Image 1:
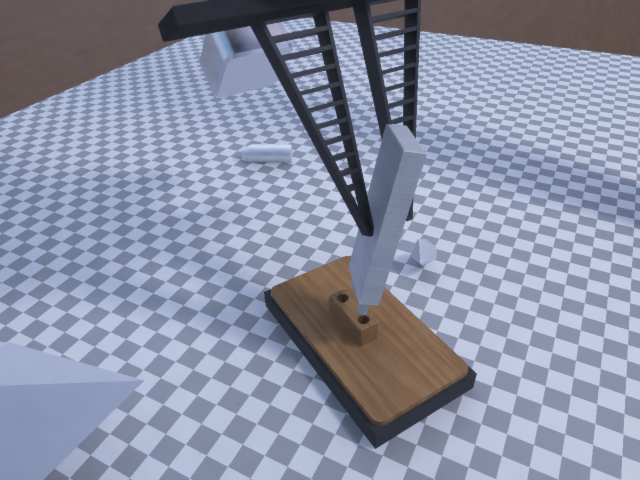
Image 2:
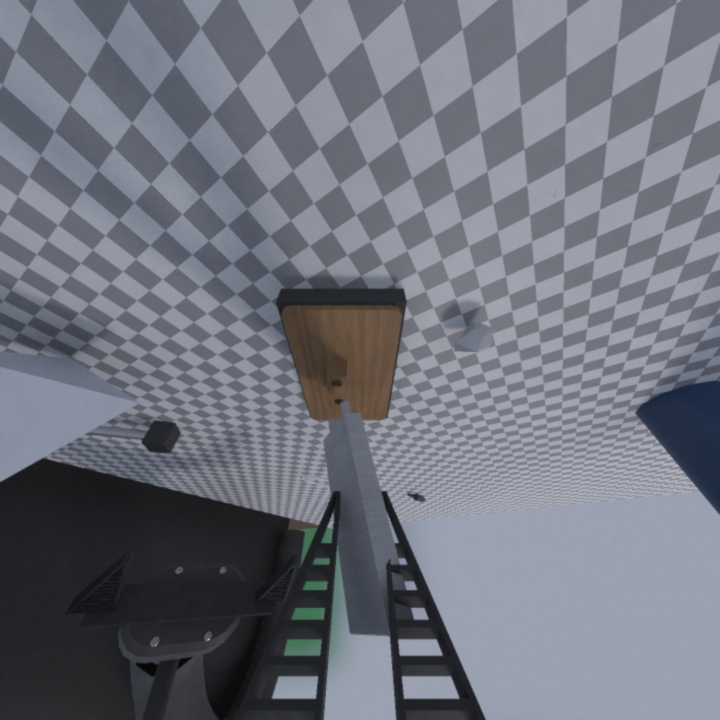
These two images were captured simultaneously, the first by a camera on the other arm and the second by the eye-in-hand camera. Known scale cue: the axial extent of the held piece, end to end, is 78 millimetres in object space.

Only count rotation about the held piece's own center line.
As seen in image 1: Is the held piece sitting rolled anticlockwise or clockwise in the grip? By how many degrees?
Clockwise, 26°

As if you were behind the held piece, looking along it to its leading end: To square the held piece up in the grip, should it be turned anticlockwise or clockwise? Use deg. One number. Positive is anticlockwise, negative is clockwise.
26
